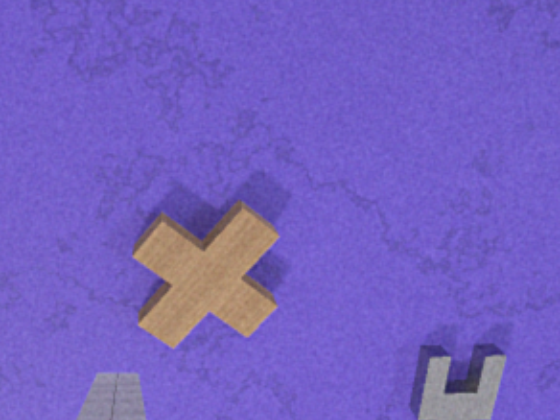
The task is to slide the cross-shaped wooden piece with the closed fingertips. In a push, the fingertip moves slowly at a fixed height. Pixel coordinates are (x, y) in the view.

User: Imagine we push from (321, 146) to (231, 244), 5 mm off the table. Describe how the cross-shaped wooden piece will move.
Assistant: It slides along with almost no turn.
